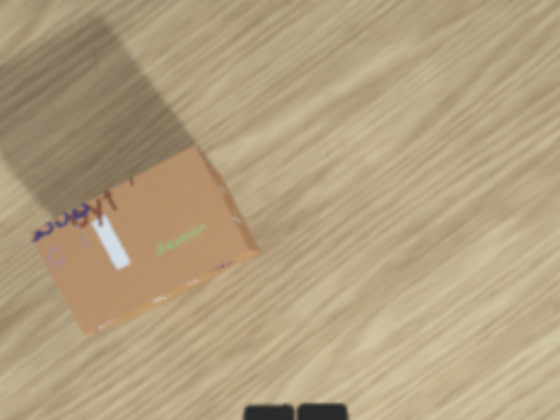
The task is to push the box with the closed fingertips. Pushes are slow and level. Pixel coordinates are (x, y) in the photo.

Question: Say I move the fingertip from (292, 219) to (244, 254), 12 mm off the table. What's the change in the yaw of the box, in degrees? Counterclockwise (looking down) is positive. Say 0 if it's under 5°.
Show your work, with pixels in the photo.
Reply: In the photo, it goes mostly left.
The center of mass is at (162, 243). Projected to the push's height, it's at (176, 245).
The push's line passes below the center of mass.
Pushing left, below the center of mass, turns it clockwise.
Answer: -26
